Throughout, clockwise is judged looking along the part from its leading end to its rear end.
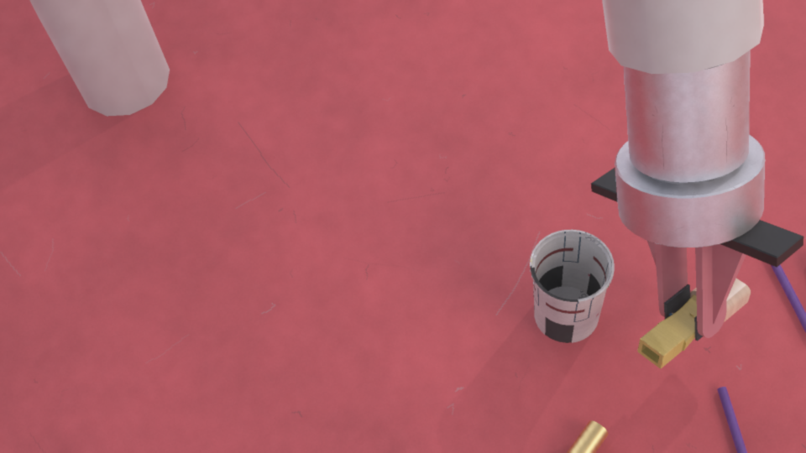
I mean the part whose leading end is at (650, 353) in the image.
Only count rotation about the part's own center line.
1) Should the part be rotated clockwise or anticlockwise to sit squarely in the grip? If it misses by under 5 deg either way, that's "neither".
anticlockwise
